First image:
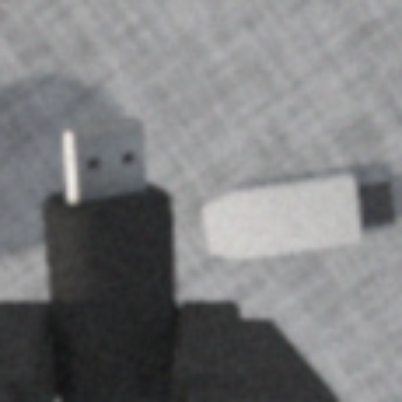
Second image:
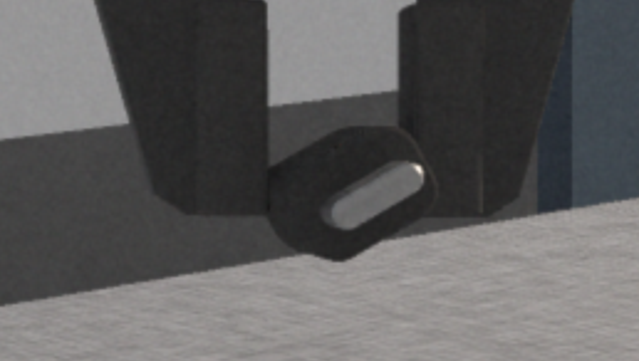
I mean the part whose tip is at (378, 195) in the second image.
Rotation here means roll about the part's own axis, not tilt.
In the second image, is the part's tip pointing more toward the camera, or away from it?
Toward

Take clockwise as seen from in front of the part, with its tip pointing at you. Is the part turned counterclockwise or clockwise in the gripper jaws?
Counterclockwise

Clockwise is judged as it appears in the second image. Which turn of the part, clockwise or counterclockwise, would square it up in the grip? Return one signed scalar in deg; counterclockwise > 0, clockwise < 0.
-30.2
